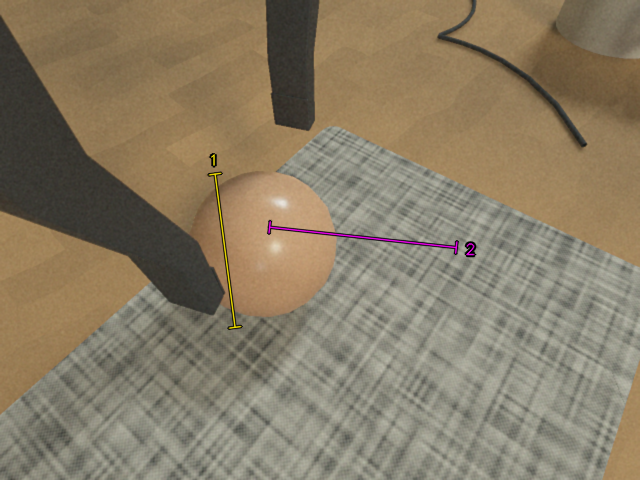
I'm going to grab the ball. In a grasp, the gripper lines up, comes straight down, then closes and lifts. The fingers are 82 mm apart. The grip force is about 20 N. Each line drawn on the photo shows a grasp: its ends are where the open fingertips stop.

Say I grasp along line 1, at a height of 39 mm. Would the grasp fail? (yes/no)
no
